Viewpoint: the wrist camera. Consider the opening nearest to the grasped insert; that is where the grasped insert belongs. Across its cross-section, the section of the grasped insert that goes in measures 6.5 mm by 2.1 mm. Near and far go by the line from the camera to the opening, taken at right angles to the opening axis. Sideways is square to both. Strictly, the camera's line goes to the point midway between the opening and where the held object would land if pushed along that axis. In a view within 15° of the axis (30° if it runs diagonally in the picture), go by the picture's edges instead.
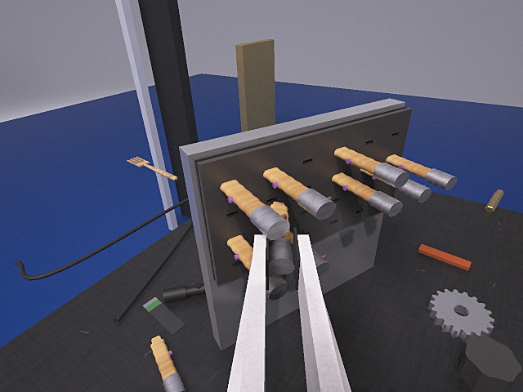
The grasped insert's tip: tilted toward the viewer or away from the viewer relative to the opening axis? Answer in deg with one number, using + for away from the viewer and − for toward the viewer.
23
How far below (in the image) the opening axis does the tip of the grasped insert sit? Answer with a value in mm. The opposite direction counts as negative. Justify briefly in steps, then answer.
Tip at (278, 203), opening at (271, 200)
Gap along the axis ≈ 6.6 mm
Pushed straight in, it lands at (272, 198)
Its miss has a component of 2.1 px toward the top of the picture
Scale that way ≈ 1.74 px/mm
Offset = 2.1 / 1.74 = 1.2 mm
=> -1.2
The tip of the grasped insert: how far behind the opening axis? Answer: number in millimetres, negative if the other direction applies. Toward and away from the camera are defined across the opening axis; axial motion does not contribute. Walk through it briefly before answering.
Tip at (278, 203), opening at (271, 200)
Gap along the axis ≈ 6.6 mm
Pushed straight in, it lands at (272, 198)
Its miss has a component of 1.3 px toward the viewer
Scale that way ≈ 1.26 px/mm
Offset = 1.3 / 1.26 = 1.0 mm
=> -1.0
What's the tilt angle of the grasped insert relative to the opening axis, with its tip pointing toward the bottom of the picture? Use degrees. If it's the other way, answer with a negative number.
-23
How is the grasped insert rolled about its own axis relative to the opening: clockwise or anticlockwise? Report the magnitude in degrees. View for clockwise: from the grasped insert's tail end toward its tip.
Hard to tell from this view: probably between 38° clockwise and 9° clockwise. A closer look or another angle would help.
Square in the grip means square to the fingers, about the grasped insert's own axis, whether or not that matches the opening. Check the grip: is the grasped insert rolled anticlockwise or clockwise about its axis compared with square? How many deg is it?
Can't tell exactly from this view: somewhere between 31° clockwise and 2° clockwise. I'd look again from closer, or from another side.
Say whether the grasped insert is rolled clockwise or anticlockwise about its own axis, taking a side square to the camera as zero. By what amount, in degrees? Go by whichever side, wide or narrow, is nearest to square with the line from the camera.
Unclear from this view: probably between 23° clockwise and 6° anticlockwise. I'd look again from closer, or from another side.
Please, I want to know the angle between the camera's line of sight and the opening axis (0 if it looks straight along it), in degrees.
44
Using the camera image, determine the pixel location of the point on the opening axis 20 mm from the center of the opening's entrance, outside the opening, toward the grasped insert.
(292, 217)
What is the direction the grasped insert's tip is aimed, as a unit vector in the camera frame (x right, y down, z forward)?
[0.00, -0.51, 0.86]
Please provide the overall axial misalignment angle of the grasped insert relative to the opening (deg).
32
